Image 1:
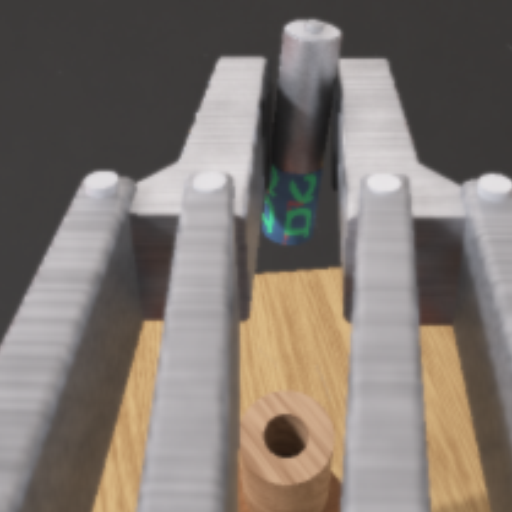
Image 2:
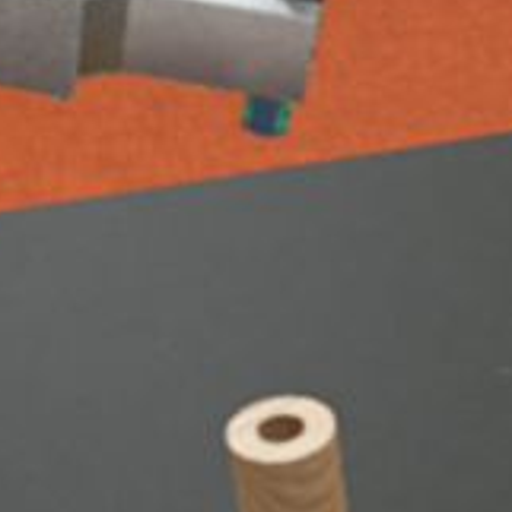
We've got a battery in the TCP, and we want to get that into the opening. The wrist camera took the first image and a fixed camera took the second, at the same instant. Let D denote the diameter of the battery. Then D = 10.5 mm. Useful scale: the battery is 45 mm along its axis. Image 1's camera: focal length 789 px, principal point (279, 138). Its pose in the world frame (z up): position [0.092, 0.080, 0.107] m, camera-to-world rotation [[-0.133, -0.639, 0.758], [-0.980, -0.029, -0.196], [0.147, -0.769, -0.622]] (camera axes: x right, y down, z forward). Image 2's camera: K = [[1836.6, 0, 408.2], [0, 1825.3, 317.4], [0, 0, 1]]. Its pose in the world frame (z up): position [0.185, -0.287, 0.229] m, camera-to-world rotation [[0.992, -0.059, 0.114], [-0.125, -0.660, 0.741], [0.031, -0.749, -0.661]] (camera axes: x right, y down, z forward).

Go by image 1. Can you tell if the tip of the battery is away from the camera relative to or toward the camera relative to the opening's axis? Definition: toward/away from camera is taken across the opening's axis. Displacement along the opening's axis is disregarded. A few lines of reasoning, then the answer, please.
Image 1: tip at (287, 231), opening at (286, 435)
Image 2: tip at (264, 125), opening at (280, 428)
Let g be the gap along the axis, d the offset away from image 1's camera, and s the offset to the right in image 1
s ≈ -0.1 mm
In image 1 it looks 39.3 mm out along the axis: 0.41 g + 0.91 d = 39.3
In image 2 it looks 67.1 mm out along the axis: 0.81 g - 0.1 d - 0.58 s = 67.1
Solving: g = 83.5 mm, d = 5.6 mm
=> Away
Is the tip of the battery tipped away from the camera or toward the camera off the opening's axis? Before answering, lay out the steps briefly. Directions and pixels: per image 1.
Tip at (287, 231)
30 mm back along its center line: (304, 100)
If it were straight, that would be at (288, 127)
The difference has a component of 33.3 px away from the camera
At about 3.77 px/mm, that's 33.3 / 3.77 = 8.8 mm
Its back end leans asin(8.8 / 30) = 17° that way, so its tip points toward the camera
=> Toward
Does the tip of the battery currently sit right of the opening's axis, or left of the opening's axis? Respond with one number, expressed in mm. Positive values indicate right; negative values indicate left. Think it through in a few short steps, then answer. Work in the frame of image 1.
Tip at (287, 231), opening at (286, 435)
Gap along the axis ≈ 83.2 mm
Pushed straight in, it lands at (286, 414)
Its miss has a component of 0.4 px left
Scale that way ≈ 3.6 px/mm
Offset = 0.4 / 3.6 = 0.1 mm
=> -0.1
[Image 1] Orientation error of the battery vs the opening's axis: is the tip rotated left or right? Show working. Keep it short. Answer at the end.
Tip at (287, 231)
30 mm back along its center line: (304, 100)
If it were straight, that would be at (288, 127)
The difference has a component of 16.0 px right
At about 5.47 px/mm, that's 16.0 / 5.47 = 2.9 mm
Its back end leans asin(2.9 / 30) = 6° that way, so its tip points left
=> Left
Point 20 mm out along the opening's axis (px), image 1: (286, 401)
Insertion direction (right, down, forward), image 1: [0.00, 0.70, 0.71]
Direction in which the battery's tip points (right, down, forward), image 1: [-0.10, 0.88, 0.47]
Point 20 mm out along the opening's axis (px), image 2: (270, 361)
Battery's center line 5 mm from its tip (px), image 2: (267, 106)
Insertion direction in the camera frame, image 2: [0.08, 0.84, 0.54]
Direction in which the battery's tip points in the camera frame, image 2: [-0.21, 0.76, 0.61]
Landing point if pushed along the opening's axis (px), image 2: (305, 427)
